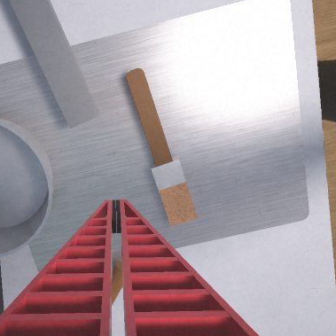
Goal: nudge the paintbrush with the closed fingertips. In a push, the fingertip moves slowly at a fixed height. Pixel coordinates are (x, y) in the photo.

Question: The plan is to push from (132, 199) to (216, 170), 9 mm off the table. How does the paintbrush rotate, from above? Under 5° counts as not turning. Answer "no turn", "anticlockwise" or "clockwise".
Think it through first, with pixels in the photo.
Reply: In the photo, it goes mostly right.
The center of mass is at (162, 158).
The push's line passes below the center of mass.
Pushing right, below the center of mass, turns it counterclockwise.
Answer: anticlockwise
